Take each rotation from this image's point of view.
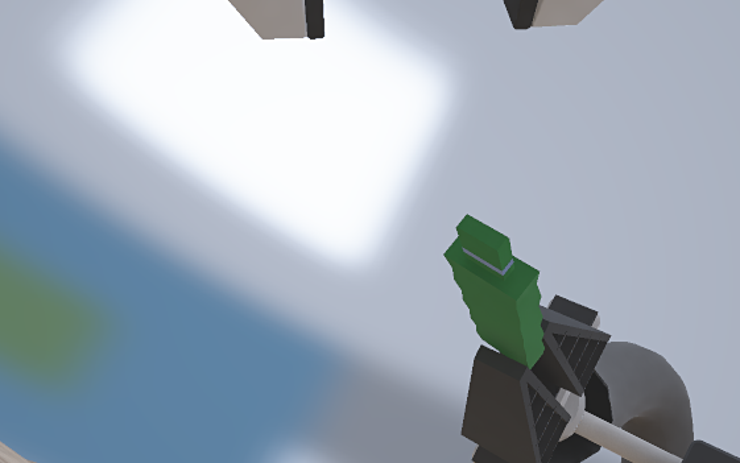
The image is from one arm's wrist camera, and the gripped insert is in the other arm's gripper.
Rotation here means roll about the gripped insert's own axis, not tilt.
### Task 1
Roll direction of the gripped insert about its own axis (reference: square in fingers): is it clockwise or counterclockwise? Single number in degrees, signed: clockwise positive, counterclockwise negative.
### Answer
10
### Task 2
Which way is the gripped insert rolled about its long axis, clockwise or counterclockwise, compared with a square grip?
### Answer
Clockwise
